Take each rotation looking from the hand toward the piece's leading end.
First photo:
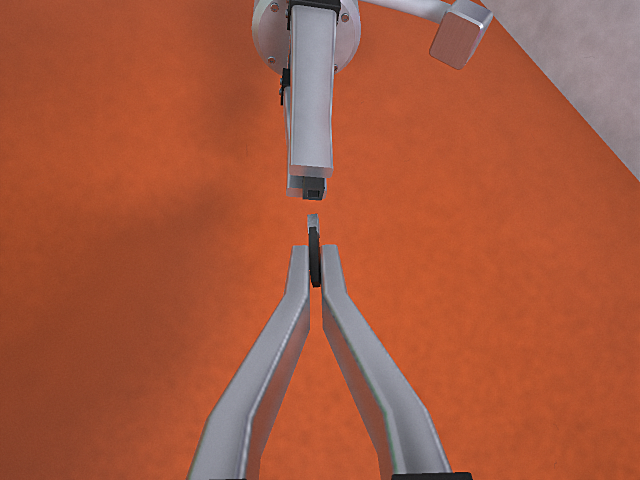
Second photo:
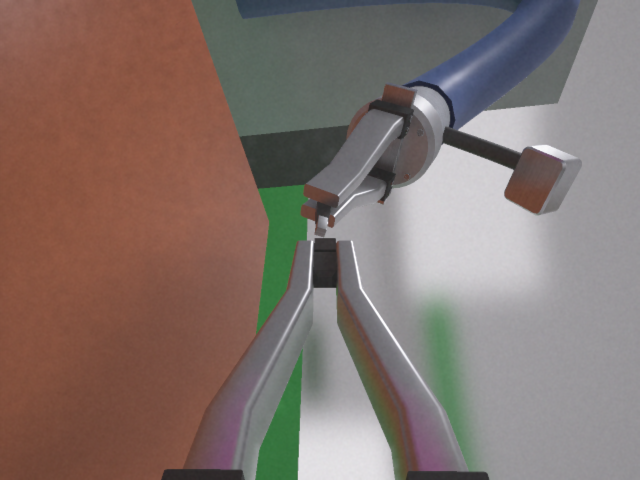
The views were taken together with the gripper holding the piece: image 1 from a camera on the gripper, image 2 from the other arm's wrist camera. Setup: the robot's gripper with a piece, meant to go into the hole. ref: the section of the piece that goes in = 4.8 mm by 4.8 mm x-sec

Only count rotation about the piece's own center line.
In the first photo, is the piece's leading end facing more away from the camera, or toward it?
Away
